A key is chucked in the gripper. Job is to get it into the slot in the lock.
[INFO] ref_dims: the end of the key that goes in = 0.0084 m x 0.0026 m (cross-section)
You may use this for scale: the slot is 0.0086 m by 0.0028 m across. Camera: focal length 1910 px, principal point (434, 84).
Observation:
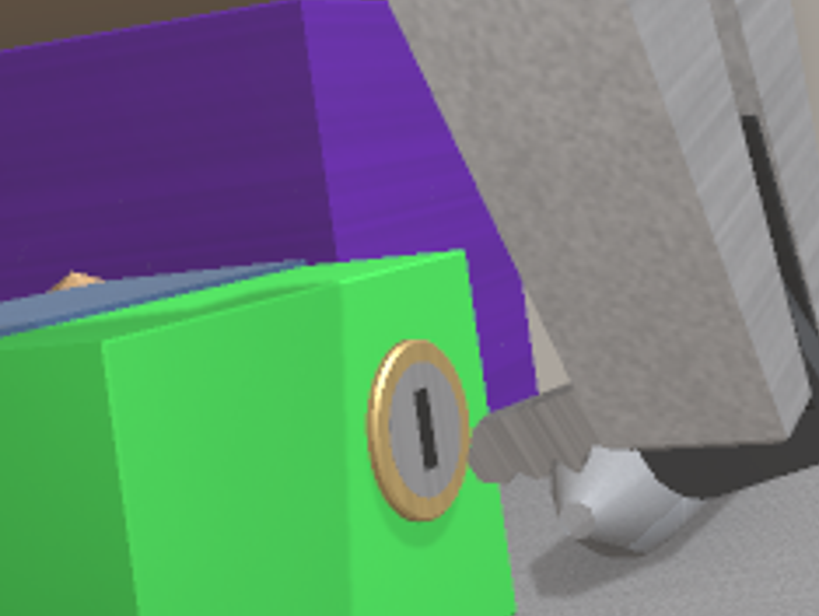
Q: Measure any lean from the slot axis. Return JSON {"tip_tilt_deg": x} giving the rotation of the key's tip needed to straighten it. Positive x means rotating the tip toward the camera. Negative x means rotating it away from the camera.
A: {"tip_tilt_deg": 8}

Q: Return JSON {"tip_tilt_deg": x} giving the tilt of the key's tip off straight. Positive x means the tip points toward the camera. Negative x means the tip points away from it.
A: {"tip_tilt_deg": -8}

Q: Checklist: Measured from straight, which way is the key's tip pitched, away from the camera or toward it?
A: The tip is pitched 8° away from the camera.

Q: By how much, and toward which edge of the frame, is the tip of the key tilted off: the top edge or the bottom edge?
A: 14° toward the bottom edge

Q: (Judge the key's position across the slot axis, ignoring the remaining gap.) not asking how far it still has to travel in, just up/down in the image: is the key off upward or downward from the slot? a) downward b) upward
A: a

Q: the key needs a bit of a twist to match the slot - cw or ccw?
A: cw

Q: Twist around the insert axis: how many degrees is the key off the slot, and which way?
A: 19°, counterclockwise

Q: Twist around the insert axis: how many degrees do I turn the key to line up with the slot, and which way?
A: 19°, clockwise

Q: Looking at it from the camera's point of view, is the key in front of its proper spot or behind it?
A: front

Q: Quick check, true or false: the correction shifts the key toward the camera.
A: False
